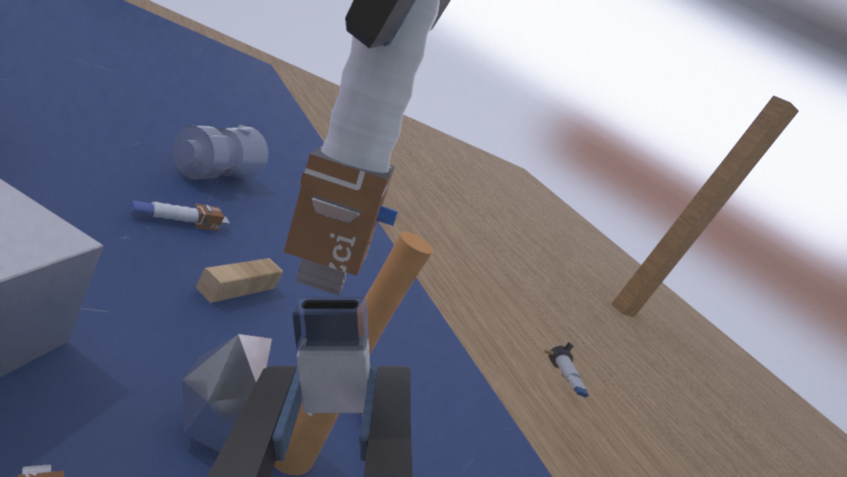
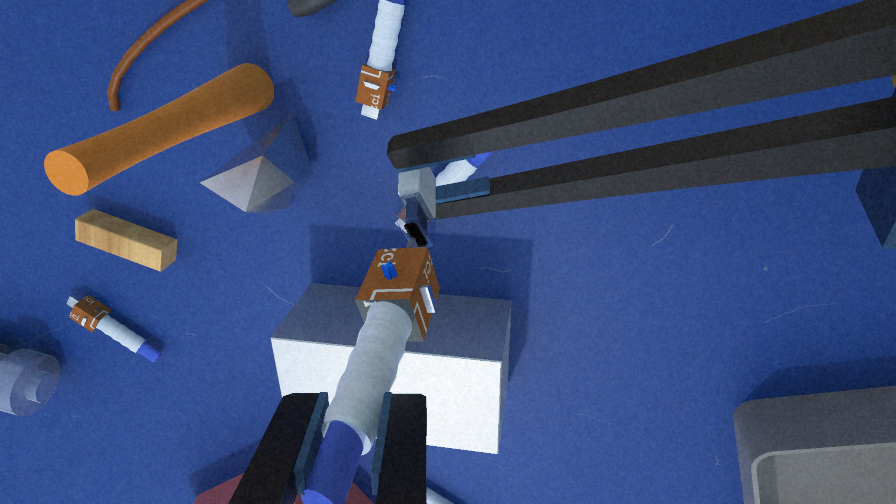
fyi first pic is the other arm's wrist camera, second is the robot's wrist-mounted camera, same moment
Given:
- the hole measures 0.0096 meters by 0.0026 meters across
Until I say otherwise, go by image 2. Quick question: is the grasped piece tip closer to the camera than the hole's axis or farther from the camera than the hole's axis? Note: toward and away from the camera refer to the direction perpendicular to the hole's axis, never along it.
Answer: Farther

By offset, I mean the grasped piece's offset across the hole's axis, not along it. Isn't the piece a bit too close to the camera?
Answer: No

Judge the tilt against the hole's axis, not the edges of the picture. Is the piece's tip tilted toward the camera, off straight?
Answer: No.

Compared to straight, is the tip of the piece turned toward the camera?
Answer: No

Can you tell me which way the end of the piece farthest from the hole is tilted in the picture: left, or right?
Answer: Left

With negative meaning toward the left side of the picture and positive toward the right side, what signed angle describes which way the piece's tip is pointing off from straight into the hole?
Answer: +12°

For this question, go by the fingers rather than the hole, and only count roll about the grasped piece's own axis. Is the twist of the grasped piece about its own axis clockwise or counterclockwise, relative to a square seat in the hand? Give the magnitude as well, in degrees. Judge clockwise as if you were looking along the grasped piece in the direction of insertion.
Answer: 13° counterclockwise

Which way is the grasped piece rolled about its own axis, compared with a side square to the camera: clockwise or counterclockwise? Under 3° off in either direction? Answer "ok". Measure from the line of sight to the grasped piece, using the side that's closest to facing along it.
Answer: Counterclockwise

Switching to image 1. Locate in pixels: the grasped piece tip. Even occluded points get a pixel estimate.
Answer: (318, 287)

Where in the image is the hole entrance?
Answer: (330, 304)

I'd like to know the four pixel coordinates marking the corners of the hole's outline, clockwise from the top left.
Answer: (305, 300), (357, 300), (355, 308), (302, 308)

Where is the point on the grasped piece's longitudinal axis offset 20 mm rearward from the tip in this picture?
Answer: (348, 183)

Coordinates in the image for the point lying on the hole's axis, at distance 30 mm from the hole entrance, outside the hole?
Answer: (316, 141)

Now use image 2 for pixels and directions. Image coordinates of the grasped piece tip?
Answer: (416, 250)

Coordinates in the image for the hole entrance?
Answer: (416, 235)

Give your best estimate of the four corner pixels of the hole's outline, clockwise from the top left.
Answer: (404, 225), (414, 222), (427, 244), (418, 246)

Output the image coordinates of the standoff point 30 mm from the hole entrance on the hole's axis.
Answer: (412, 347)

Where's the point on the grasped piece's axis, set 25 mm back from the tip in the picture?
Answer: (388, 324)

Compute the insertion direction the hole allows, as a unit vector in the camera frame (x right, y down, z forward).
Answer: [-0.01, -0.82, 0.57]

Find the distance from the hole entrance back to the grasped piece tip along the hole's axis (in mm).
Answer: 3.1

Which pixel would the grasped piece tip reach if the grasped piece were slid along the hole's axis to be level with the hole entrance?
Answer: (416, 240)

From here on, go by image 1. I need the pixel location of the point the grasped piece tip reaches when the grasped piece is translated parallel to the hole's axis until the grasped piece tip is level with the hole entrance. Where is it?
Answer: (319, 302)
